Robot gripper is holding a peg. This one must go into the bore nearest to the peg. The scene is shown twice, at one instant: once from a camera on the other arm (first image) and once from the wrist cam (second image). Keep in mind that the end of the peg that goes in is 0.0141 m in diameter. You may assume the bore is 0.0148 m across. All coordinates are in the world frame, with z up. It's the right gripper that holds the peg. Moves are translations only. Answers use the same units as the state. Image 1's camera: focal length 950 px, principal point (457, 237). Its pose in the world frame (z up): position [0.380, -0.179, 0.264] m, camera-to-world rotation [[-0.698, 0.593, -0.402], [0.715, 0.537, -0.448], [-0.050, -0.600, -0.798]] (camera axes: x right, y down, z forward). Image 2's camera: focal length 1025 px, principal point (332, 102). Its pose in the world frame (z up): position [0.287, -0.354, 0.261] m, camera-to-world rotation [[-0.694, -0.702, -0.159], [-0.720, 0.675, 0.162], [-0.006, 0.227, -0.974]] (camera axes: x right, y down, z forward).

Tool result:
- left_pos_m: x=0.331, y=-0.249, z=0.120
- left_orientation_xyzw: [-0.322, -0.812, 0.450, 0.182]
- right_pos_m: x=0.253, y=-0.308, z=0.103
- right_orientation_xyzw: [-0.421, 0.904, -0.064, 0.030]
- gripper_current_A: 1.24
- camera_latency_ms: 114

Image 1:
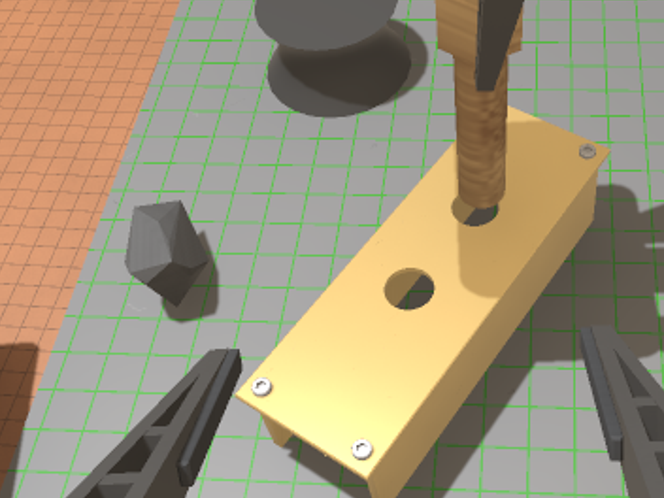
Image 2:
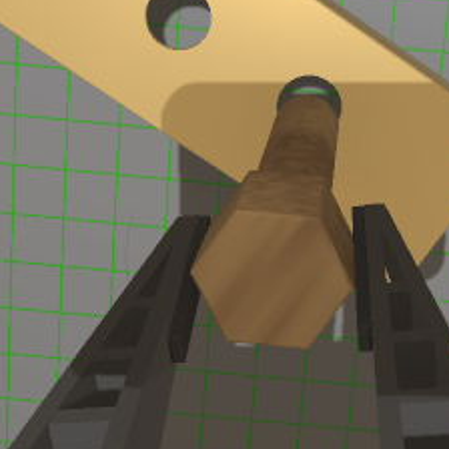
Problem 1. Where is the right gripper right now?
x=0.253, y=-0.308, z=0.103

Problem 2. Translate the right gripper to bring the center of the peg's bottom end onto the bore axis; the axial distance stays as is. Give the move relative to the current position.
x=0.001, y=-0.002, z=0.000
